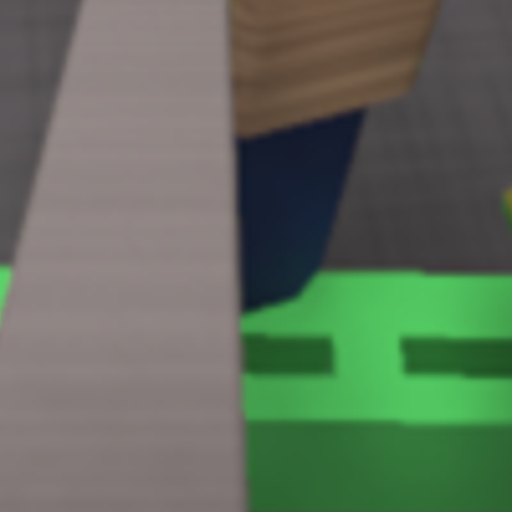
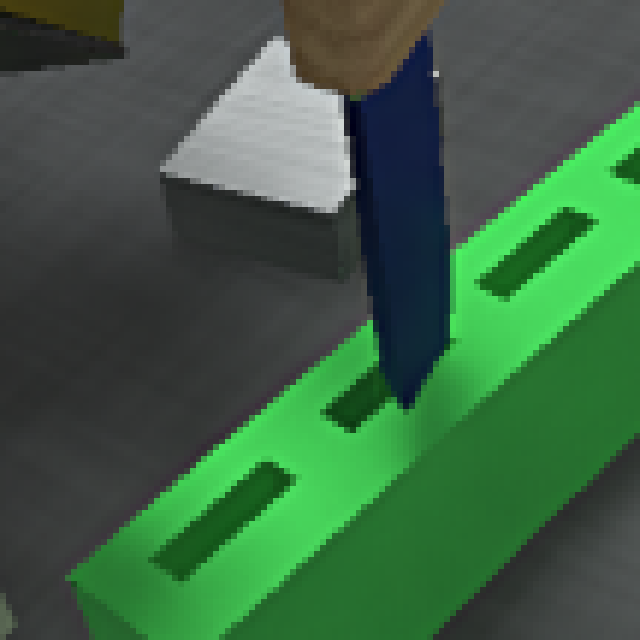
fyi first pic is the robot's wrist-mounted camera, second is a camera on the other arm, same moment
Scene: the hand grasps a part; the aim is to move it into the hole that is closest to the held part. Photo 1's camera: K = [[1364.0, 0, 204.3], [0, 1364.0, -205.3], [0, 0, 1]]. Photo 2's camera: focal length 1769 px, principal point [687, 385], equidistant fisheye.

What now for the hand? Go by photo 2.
Roll the part 18.5° clockwise, as seen from its top. Shift the part 4 mm left and 3 mm away from the camera. Then slide it straight in.
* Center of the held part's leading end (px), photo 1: [254, 308]
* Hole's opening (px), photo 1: [263, 354]
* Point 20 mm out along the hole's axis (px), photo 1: [281, 276]
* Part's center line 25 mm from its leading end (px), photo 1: [279, 201]
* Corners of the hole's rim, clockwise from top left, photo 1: [191, 333], [333, 335], [336, 376], [191, 374]
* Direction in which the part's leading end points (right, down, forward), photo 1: [-0.09, 0.74, 0.67]
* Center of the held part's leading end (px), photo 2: [425, 374]
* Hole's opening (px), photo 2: [389, 376]
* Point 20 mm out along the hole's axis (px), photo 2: [370, 245]
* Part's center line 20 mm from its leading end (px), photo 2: [408, 243]
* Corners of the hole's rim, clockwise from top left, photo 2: [318, 413], [424, 322], [458, 341], [351, 433]
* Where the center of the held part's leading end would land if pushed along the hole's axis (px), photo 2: [426, 389]
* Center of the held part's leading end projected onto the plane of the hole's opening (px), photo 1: [252, 317]
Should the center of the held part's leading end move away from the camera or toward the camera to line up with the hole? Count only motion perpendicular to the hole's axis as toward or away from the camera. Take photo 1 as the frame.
Toward
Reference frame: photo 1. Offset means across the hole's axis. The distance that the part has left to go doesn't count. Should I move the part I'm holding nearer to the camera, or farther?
I should move it nearer.
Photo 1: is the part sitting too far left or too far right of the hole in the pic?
too far left
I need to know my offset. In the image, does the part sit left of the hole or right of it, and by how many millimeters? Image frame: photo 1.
Left of it, 2 mm
